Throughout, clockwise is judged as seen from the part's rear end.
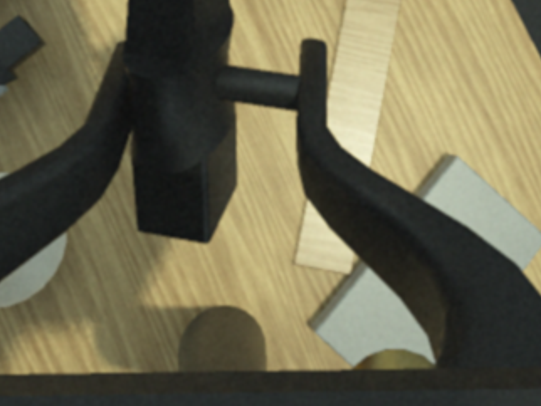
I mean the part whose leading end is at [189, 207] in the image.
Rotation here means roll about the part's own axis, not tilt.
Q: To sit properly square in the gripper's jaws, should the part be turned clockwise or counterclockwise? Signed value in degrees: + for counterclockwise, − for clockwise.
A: +12
